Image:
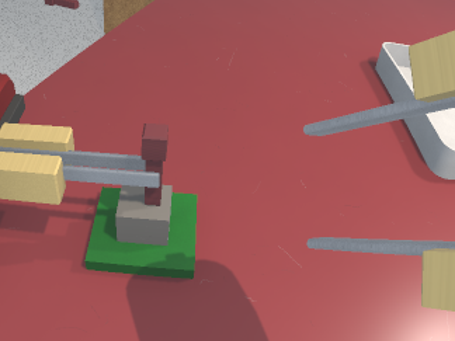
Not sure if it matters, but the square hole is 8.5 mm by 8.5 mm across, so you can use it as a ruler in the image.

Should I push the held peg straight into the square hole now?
Yes. It's lined up and straight, so push it straight in.
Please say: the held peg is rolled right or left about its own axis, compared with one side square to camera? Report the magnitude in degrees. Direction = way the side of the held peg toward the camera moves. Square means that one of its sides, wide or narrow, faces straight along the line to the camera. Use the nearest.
Hard to tell from this view: somewhere between 27.0° left and 2.0° right. A closer look or another angle would help.
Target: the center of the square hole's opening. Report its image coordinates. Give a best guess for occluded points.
[153, 199]
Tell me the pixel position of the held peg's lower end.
[153, 199]
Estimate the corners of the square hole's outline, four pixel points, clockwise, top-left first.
[145, 193], [161, 194], [160, 206], [144, 205]
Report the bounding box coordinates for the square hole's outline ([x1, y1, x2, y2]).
[144, 193, 161, 206]
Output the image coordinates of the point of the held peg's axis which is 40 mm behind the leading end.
[154, 141]
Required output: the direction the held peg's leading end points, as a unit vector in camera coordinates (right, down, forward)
[-0.04, 0.75, 0.66]
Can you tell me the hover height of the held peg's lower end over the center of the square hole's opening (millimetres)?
0.2 mm
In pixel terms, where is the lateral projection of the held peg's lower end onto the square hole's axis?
[153, 199]
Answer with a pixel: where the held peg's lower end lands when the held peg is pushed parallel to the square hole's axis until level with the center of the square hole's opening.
[153, 199]
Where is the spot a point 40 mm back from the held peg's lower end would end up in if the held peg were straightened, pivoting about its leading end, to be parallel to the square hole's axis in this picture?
[154, 141]
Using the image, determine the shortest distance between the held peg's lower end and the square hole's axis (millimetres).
0.1 mm
